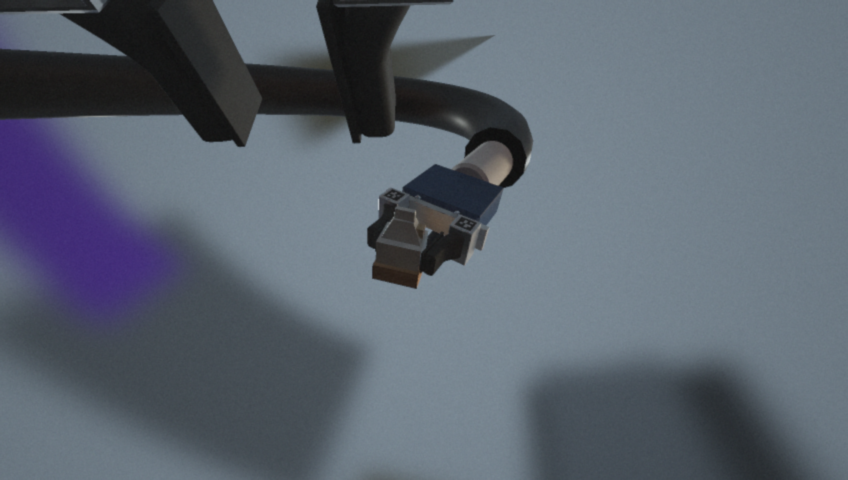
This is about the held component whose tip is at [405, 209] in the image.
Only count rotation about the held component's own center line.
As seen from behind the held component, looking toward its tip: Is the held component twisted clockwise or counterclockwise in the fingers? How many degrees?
17° clockwise
